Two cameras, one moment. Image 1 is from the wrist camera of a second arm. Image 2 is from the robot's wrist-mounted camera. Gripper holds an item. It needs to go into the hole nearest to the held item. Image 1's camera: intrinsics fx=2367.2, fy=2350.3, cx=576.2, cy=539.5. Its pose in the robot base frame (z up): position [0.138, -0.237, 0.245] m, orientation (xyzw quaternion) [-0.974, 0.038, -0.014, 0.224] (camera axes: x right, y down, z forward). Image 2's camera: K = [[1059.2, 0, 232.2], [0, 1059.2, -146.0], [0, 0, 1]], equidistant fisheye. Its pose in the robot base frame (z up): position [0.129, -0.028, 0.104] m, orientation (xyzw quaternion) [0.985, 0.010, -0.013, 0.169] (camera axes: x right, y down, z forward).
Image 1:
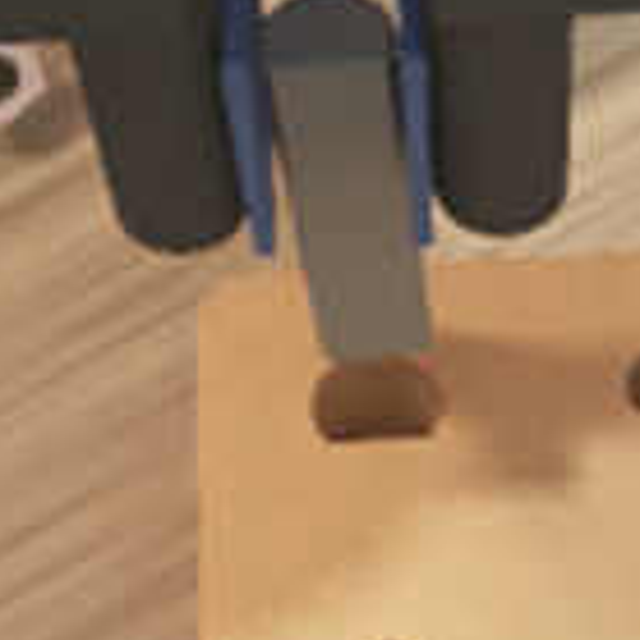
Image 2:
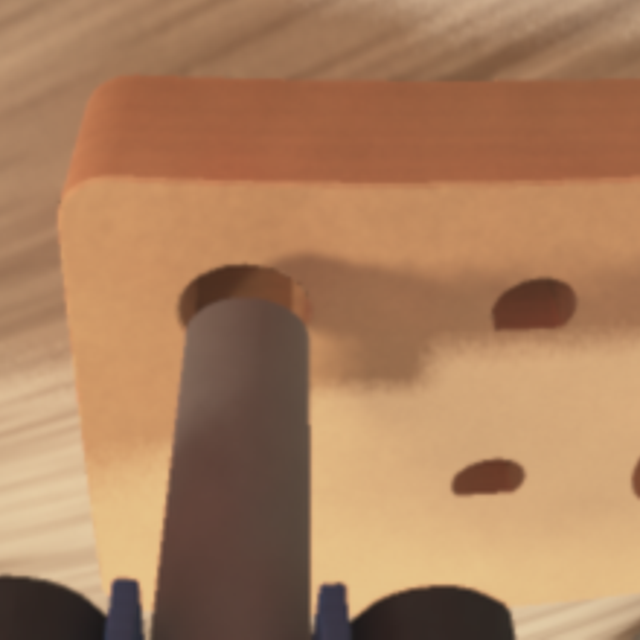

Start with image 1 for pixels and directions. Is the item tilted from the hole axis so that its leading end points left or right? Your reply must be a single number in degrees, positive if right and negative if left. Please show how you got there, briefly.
Leading end at (374, 332)
50 mm back along its center line: (326, 39)
If it were straight, that would be at (336, 39)
The difference has a component of 9.4 px left
At about 11.47 px/mm, that's 9.4 / 11.47 = 0.8 mm
Its rear end leans asin(0.8 / 50) = 1° that way, so its leading end points right
Answer: 1

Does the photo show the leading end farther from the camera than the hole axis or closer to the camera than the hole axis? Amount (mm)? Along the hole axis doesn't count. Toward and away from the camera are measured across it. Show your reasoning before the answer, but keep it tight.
Image 1: leading end at (374, 332), hole at (377, 404)
Image 2: leading end at (247, 336), hole at (244, 313)
Let g be the gap along the axis, d the offset away from image 1's camera, and s the offset to the right in image 1
s ≈ 0.7 mm
In image 1 it looks 7.6 mm out along the axis: 0.49 g + 0.87 d = 7.6
In image 2 it looks 2.4 mm out along the axis: 0.7 g - 0.71 d - 0.05 s = 2.4
Solving: g = 7.9 mm, d = 4.3 mm
Answer: 4.3 mm farther
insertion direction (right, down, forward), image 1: [-0.01, 0.44, 0.90]
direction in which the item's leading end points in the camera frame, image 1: [0.01, 0.44, 0.90]
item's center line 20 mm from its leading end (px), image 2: (238, 494)
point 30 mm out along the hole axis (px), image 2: (236, 540)
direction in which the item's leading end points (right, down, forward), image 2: [0.05, -0.33, 0.94]
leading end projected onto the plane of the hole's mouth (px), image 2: (248, 284)
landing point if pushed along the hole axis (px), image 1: (379, 369)
